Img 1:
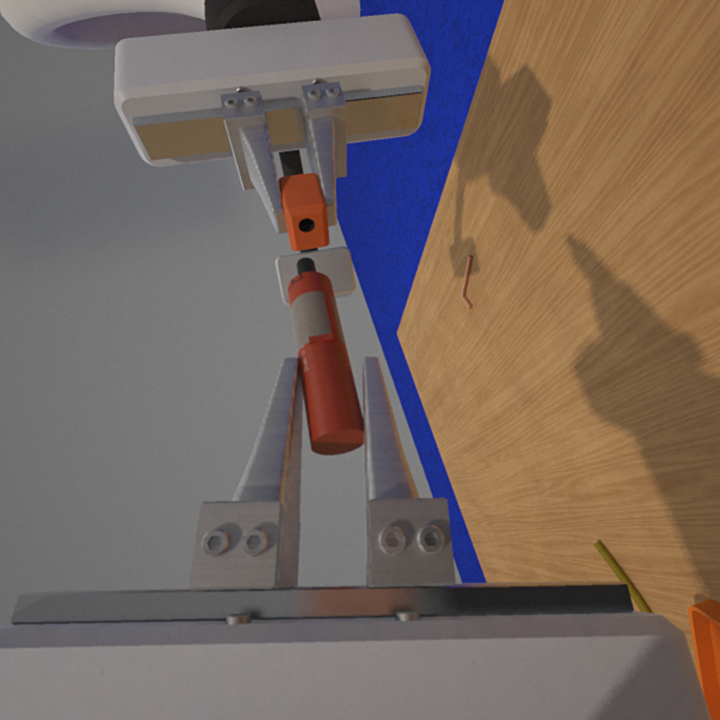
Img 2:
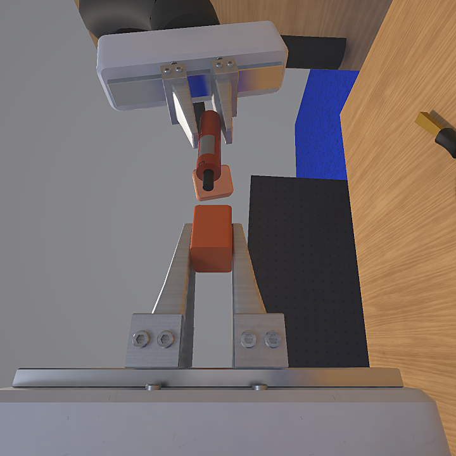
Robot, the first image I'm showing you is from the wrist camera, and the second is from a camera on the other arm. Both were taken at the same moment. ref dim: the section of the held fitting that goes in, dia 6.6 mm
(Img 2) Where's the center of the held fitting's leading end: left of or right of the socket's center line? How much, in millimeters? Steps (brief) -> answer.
Tip at x=207, y=187, socket at x=212, y=220
Gap along the axis ≈ 29.2 mm
Pushed straight in, it lands at x=205, y=227
Its miss has a component of 7.1 px left
Scale that way ≈ 1.98 px/mm
Offset = 7.1 / 1.98 = 3.6 mm
=> Left, 3.6 mm
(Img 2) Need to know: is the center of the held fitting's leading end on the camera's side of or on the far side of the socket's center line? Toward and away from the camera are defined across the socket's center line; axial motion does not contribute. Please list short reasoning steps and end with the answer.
Img 2: tip at x=207, y=187, socket at x=212, y=220
Img 1: tip at x=305, y=264, socket at x=306, y=225
Let g be the gap along the axis, d the offset away from img 2's camera, and s the offset to the right in img 2
s ≈ -3.6 mm
In img 2 it looks 19.1 mm out along the axis: 0.78 g - 0.62 d - 0.01 s = 19.1
In img 1 it looks 12.7 mm out along the axis: 0.6 g - 0.8 d = 12.7
Solving: g = 29.3 mm, d = 6.1 mm
=> Far side
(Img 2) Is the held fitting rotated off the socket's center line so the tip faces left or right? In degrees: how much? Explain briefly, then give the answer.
Tip at x=207, y=187
50 mm back along its center line: x=209, y=136
If it were straight, that would be at x=211, y=136
The difference has a component of 1.3 px left
At about 1.45 px/mm, that's 1.3 / 1.45 = 0.9 mm
Its rear end leans asin(0.9 / 50) = 1° that way, so its tip points right
=> Right, 1°
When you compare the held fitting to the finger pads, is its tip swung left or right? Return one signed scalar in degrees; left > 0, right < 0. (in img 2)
11
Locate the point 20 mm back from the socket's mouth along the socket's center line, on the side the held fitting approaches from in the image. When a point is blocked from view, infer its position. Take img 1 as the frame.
x=314, y=257
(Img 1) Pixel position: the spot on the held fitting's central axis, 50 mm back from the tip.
x=327, y=379
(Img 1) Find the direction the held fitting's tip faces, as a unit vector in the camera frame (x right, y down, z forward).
[-0.20, -0.80, 0.57]
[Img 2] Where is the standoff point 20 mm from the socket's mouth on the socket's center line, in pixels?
x=214, y=191
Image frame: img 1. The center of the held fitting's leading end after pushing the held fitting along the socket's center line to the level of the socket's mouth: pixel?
x=294, y=214
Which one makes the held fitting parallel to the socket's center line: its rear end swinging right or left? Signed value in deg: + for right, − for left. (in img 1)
1
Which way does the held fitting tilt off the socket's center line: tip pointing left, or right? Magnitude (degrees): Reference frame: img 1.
Right, 1°
